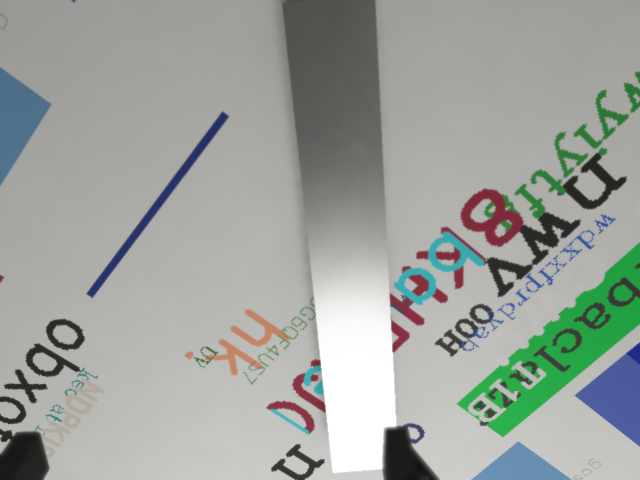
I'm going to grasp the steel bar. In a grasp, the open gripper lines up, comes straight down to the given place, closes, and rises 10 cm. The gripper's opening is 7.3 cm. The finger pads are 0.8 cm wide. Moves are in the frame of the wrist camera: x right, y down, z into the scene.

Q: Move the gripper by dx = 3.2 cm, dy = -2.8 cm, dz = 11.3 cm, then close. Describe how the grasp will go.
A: It's held firmly, and lifts cleanly.

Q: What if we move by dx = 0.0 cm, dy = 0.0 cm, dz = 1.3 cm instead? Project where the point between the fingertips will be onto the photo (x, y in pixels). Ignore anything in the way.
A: (225, 426)

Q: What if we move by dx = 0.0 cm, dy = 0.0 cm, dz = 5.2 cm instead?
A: (246, 384)

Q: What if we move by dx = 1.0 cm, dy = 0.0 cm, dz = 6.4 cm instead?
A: (282, 374)

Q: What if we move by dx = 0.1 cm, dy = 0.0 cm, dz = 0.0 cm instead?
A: (220, 447)

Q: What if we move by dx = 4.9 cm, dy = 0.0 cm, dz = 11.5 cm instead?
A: (379, 344)

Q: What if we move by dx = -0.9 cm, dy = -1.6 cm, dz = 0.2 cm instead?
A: (176, 372)

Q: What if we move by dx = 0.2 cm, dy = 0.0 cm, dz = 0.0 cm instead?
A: (224, 447)

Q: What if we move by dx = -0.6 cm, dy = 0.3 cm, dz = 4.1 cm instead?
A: (219, 404)
